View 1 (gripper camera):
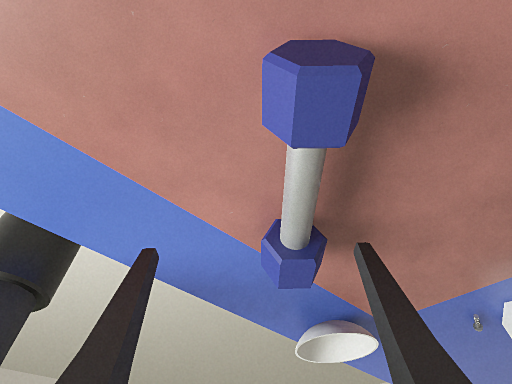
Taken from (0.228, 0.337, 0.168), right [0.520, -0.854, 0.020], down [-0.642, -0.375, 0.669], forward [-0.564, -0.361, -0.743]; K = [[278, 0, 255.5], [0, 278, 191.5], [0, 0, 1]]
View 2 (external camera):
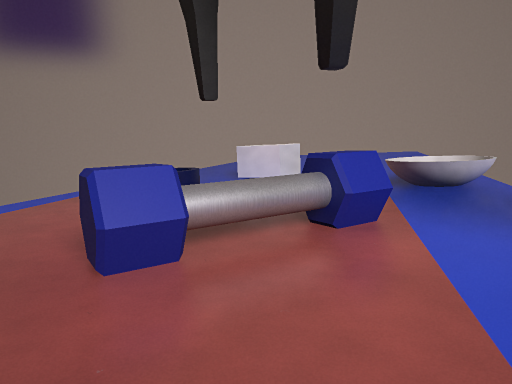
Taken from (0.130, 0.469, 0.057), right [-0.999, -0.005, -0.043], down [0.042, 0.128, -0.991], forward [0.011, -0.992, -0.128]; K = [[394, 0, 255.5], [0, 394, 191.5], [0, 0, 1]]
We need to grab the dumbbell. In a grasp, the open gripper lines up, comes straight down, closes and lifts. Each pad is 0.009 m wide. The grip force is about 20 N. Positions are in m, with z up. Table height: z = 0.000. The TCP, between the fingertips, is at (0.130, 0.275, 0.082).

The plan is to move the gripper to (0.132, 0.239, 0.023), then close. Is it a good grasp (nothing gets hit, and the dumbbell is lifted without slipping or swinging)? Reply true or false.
true

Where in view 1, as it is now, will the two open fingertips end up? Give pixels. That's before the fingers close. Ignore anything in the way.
(228, 196) and (369, 192)
